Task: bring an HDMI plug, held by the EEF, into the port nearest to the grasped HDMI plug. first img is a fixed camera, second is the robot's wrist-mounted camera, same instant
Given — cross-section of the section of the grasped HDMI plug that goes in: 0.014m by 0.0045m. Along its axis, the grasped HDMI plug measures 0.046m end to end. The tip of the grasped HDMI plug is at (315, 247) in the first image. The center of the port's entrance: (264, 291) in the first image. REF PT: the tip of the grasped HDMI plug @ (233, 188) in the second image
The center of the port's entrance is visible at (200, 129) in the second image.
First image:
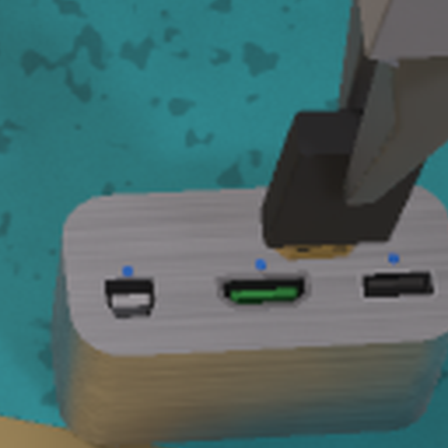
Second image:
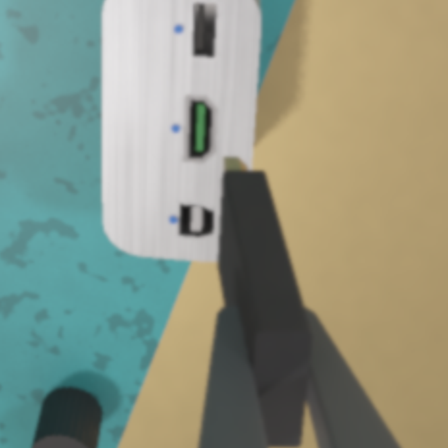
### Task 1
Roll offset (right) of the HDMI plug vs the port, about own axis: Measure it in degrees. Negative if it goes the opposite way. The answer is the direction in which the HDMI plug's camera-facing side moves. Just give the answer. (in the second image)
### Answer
0.0
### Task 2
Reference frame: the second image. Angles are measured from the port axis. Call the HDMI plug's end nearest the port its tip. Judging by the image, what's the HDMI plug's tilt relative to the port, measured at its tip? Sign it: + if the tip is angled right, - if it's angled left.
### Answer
-7.4°
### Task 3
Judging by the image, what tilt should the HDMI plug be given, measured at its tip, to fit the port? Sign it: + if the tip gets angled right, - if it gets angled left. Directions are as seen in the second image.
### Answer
7.4°
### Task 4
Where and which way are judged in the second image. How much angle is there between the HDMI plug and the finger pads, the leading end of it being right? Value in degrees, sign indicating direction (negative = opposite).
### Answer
0.0
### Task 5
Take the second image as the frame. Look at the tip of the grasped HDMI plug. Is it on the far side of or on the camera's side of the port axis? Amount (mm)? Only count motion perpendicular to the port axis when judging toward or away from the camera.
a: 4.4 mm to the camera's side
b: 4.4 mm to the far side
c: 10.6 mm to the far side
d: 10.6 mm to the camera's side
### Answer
a
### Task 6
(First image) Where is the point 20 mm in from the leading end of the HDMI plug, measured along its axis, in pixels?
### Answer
(335, 198)
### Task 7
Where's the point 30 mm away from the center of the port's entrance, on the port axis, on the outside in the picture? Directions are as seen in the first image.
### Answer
(286, 203)
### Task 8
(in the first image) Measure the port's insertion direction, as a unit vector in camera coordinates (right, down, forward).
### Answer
[0.00, 0.50, 0.87]
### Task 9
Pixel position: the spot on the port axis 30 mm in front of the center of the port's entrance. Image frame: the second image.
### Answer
(195, 217)
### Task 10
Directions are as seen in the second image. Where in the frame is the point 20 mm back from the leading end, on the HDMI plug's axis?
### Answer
(250, 261)
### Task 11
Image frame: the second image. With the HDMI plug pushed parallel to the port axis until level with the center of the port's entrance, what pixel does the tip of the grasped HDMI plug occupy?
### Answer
(233, 113)
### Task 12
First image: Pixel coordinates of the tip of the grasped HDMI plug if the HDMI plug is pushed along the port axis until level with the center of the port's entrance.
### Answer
(295, 324)
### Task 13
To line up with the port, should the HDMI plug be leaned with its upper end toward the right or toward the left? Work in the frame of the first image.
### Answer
Its upper end should be leaned toward the left.
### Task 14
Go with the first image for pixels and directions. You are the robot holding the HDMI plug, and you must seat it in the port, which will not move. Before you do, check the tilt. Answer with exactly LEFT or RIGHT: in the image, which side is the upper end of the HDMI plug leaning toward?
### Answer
RIGHT
